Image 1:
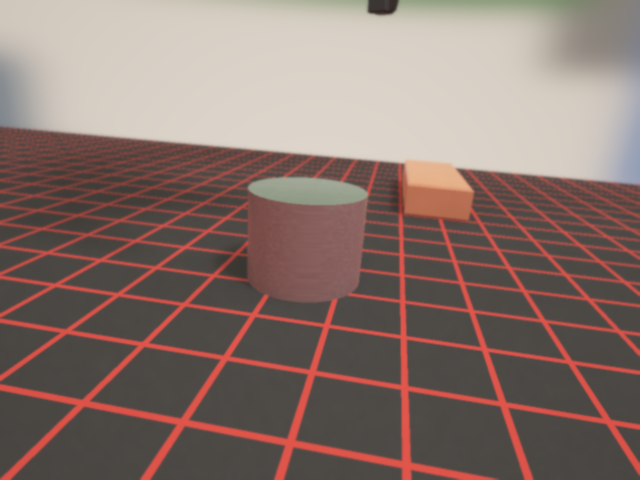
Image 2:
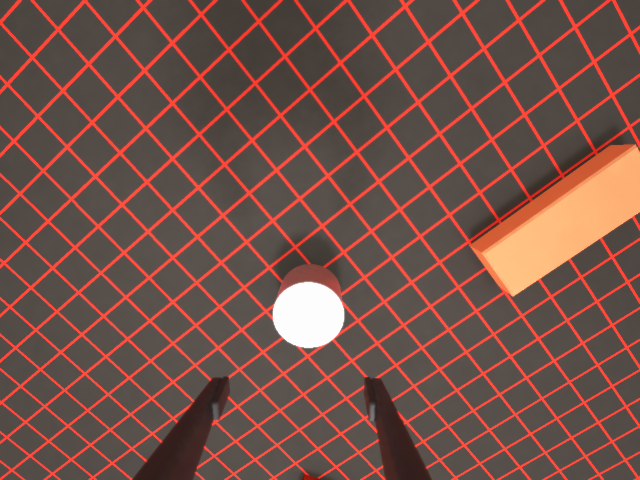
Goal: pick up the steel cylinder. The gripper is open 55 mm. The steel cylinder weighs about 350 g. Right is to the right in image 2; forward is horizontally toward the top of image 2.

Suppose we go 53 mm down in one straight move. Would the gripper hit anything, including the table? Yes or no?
No
